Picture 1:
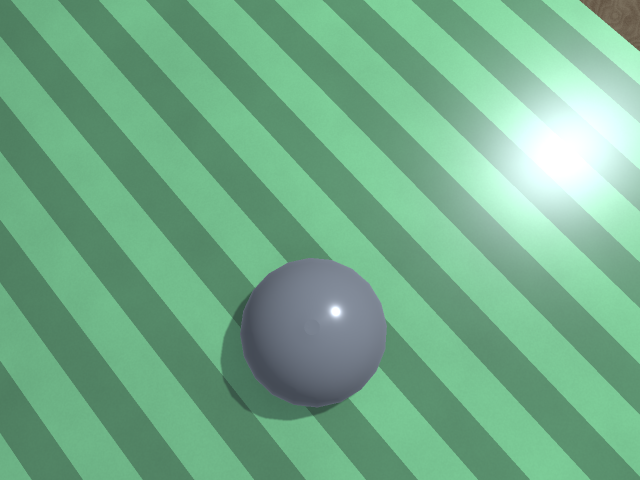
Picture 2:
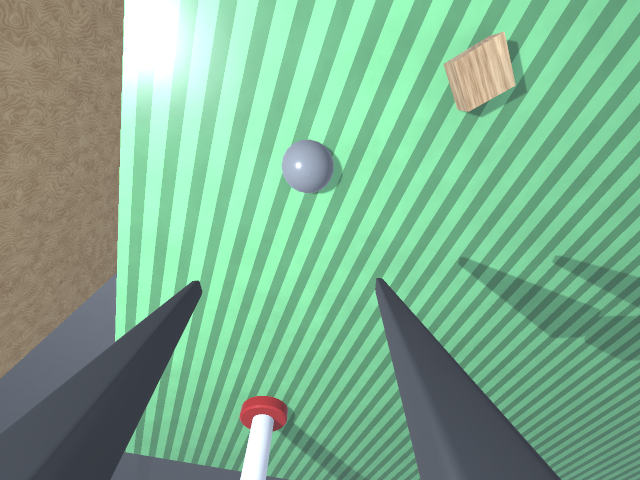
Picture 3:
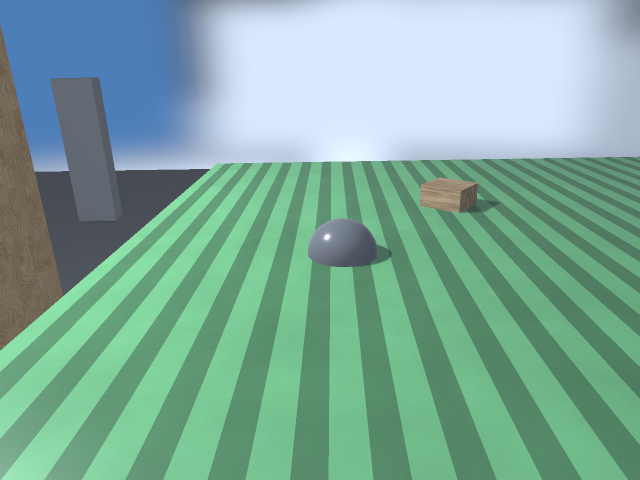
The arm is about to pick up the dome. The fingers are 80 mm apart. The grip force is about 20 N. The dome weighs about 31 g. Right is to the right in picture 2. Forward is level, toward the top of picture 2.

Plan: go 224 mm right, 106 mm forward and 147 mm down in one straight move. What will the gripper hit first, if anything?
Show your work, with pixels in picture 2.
Path of the gripper's tip: [288, 285] to [602, 46]
Height above the table: 210 mm to 62 mm
Nothing is in the way.
Answer: Nothing
